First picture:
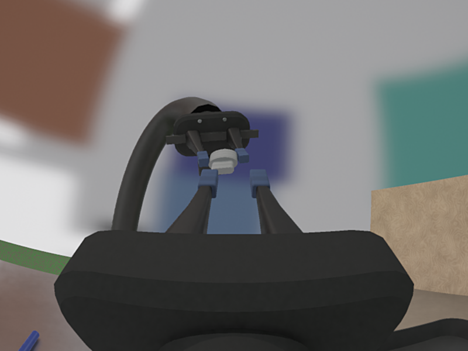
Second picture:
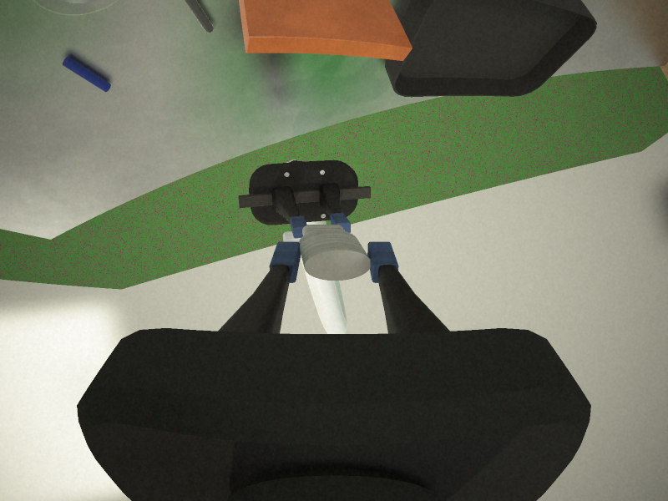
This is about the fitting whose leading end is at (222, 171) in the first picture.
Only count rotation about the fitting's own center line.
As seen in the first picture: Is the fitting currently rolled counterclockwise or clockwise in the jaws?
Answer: Counterclockwise

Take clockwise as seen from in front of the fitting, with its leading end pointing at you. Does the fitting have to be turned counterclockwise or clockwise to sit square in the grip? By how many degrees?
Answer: 5 degrees clockwise

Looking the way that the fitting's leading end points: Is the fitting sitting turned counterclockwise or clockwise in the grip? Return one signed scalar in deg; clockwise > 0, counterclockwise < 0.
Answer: 5

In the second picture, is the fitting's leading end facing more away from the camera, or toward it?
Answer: Away
